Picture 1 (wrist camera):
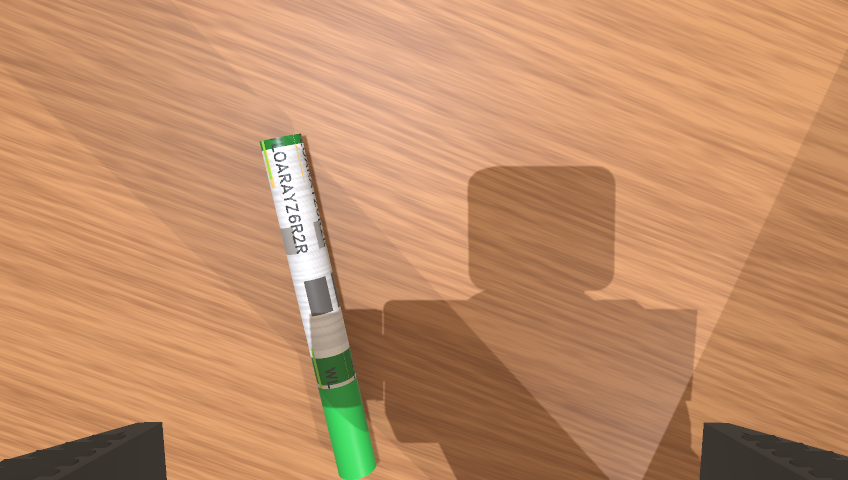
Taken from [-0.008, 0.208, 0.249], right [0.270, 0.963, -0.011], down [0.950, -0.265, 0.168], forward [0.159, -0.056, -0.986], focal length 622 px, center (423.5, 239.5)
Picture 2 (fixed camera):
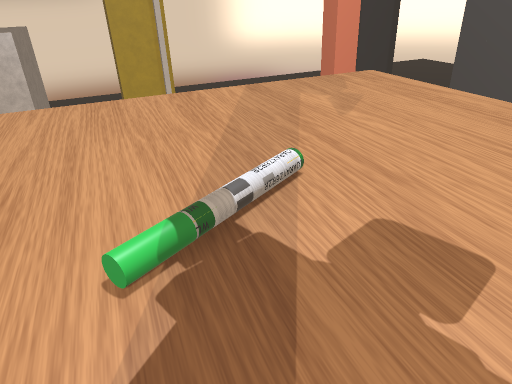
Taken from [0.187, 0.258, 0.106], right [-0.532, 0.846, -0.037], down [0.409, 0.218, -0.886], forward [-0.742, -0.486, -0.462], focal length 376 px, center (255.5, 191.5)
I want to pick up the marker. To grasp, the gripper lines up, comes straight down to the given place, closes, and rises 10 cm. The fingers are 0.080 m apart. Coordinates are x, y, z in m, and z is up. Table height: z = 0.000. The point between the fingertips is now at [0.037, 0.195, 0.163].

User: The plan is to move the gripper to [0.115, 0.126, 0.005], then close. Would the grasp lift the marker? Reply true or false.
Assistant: true

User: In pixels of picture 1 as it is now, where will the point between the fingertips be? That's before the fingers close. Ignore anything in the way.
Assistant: [323, 470]

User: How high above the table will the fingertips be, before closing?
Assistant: 0.005 m
